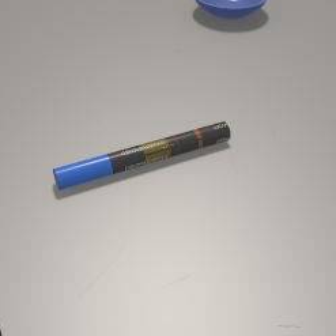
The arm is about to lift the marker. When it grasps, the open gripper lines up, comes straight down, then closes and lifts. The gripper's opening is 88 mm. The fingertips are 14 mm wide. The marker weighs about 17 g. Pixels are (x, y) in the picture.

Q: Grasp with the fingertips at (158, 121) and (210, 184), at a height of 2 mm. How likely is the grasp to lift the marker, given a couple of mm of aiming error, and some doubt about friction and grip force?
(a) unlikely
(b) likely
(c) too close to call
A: b
